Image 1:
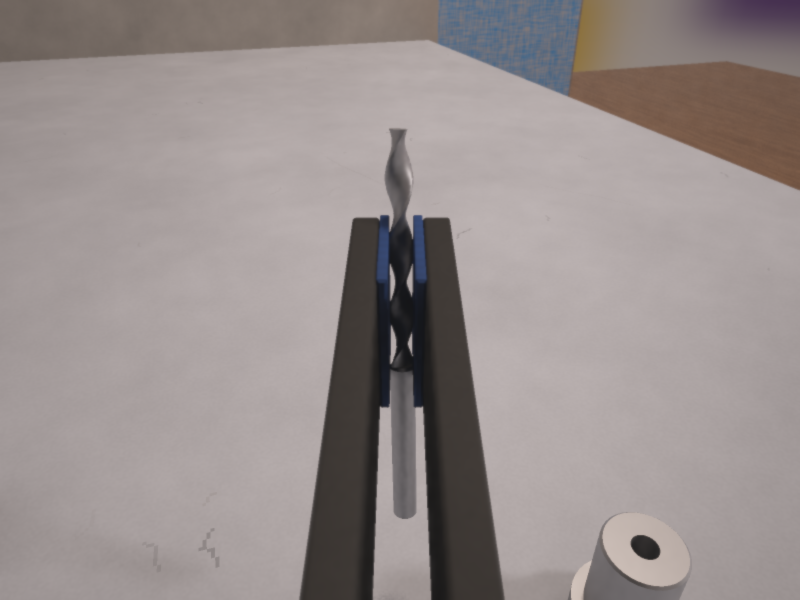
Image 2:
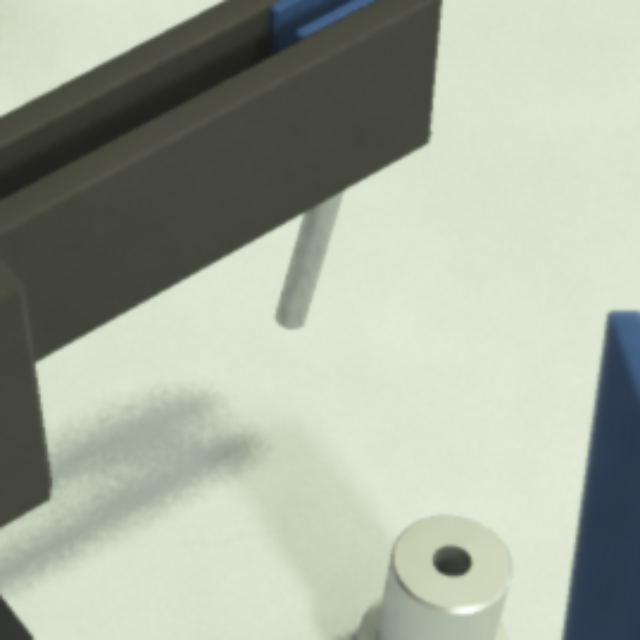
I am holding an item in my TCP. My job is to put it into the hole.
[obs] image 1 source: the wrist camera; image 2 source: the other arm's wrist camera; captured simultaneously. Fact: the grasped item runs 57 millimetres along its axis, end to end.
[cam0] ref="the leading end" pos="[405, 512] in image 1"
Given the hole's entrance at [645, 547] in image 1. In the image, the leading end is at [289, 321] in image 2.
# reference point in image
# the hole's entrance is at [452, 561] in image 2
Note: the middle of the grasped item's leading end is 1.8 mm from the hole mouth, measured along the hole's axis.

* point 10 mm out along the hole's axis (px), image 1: [661, 503]
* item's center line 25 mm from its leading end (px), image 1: [402, 369]
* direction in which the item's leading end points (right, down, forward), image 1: [0.02, 0.94, 0.35]
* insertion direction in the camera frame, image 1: [0.01, 0.85, 0.53]
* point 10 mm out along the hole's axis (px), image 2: [465, 502]
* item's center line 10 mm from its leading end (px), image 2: [309, 252]
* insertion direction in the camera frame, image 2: [-0.02, 0.57, 0.82]
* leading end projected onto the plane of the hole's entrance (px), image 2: [288, 332]
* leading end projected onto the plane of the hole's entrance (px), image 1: [405, 520]

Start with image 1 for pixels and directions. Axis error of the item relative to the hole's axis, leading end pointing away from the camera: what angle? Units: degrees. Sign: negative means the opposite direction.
-11

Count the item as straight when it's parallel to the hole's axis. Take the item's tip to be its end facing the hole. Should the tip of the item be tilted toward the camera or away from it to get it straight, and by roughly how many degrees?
Away from the camera, 11°

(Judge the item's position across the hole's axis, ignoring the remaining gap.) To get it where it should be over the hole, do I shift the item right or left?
right

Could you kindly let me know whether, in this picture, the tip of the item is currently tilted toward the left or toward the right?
The tip is tilted toward the right.

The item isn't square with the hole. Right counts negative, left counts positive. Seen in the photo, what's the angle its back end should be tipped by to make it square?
-4°

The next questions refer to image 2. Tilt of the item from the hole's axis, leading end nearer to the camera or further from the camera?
nearer

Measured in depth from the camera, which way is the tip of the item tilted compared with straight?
Toward the camera
